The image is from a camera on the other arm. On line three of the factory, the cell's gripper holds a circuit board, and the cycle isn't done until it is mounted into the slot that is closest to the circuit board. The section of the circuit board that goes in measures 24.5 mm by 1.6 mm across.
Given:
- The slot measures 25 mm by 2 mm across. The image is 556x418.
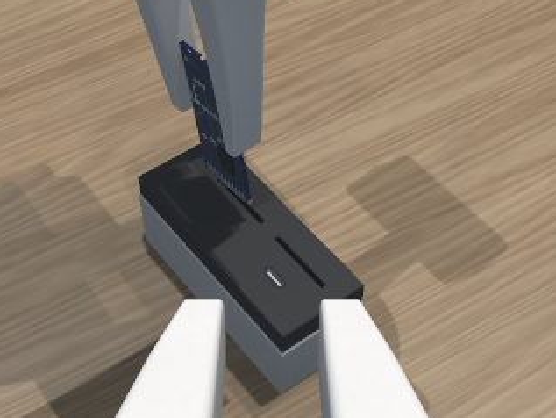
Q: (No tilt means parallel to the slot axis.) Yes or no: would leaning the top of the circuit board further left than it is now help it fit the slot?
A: no
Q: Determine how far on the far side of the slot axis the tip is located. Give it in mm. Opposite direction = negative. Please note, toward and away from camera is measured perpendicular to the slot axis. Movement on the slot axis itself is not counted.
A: 1
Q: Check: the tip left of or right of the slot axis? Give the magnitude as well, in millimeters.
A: Left, 4 mm
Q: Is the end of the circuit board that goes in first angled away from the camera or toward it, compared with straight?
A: toward
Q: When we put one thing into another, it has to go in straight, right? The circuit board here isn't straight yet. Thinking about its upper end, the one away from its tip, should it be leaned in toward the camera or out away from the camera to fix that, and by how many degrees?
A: In toward the camera, 5 degrees.
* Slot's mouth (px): (240, 199)
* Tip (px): (228, 184)
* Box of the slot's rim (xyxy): [216, 175, 264, 223]
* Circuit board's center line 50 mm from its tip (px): (204, 61)
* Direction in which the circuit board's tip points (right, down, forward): [0.10, 0.59, 0.80]
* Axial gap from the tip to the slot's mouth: 6 mm
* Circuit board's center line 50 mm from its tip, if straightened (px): (223, 69)
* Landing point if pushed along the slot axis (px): (228, 196)
